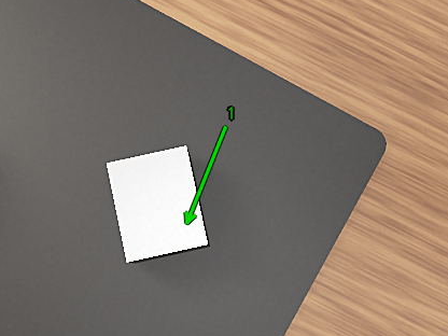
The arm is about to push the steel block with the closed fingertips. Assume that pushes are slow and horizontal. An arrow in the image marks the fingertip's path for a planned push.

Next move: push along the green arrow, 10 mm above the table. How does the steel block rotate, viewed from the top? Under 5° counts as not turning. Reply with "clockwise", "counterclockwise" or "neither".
clockwise

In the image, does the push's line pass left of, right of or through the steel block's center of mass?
Right of it

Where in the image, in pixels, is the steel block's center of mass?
[160, 206]

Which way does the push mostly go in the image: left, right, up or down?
down
